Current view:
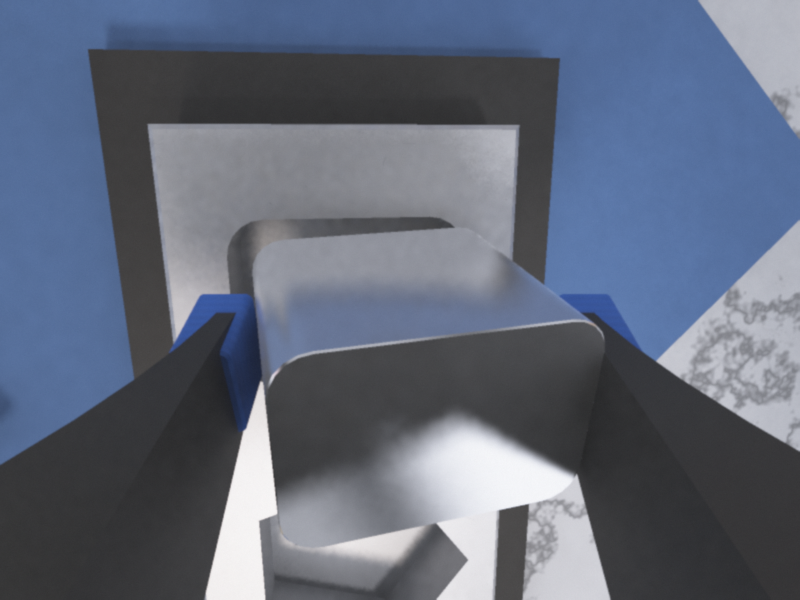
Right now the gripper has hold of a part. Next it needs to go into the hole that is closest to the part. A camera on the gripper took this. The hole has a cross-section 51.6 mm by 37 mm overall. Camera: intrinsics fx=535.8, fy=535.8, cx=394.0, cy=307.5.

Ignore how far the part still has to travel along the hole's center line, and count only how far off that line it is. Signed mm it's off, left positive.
-4.7 mm

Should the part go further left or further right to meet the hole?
left

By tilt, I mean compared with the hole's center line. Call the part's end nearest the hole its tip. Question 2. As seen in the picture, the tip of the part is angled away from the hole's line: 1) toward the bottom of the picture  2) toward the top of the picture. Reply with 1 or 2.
2

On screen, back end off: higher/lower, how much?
Lower, 11°

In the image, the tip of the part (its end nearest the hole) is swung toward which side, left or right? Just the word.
left

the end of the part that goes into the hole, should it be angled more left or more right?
right

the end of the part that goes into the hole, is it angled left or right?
left
